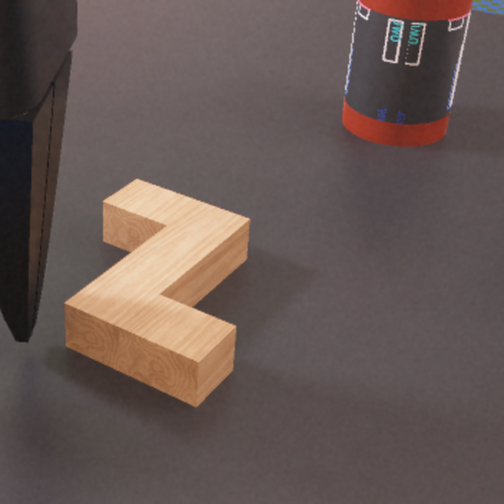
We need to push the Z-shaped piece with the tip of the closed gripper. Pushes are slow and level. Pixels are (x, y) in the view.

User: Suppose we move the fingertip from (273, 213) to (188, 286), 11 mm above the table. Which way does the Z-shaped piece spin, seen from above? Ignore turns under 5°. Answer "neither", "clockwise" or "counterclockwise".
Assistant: clockwise
